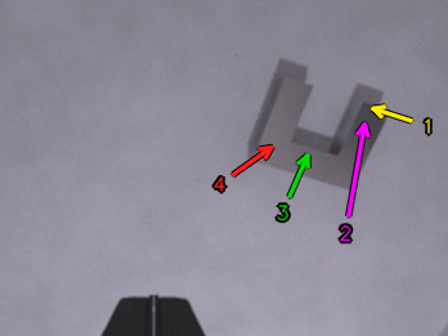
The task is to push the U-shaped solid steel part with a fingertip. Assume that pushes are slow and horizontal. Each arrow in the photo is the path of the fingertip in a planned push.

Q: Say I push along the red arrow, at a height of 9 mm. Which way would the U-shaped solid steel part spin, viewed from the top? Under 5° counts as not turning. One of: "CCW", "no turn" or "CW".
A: CW
